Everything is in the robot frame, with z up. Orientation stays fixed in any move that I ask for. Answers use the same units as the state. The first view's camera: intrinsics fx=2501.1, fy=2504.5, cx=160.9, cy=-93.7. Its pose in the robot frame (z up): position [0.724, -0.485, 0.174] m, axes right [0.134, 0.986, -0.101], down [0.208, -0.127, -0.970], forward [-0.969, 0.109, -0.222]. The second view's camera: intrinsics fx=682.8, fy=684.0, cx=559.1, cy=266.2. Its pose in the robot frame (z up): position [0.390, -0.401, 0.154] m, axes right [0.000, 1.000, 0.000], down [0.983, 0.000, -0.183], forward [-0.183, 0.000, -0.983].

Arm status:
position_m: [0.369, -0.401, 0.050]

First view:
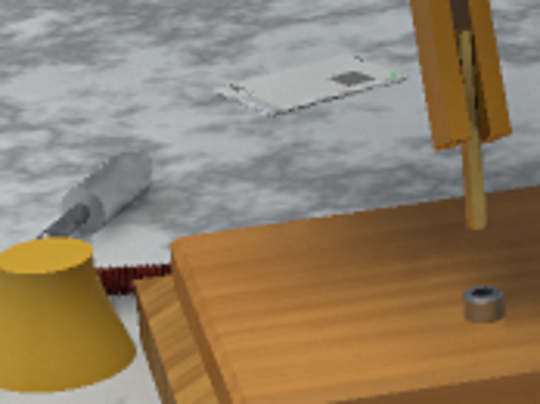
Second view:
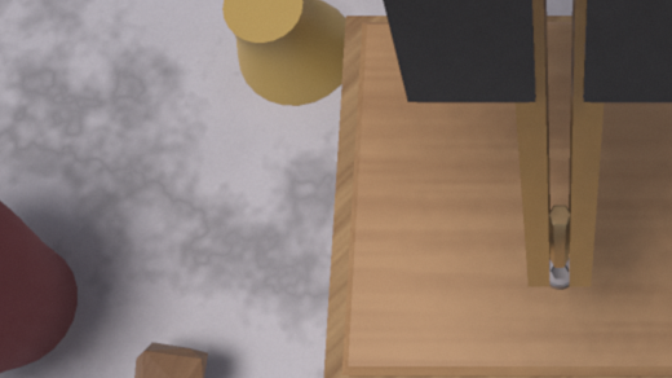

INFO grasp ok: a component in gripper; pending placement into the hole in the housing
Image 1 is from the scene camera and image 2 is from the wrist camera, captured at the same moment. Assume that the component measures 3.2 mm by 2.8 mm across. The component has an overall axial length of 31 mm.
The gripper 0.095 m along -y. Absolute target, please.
[0.369, -0.496, 0.050]
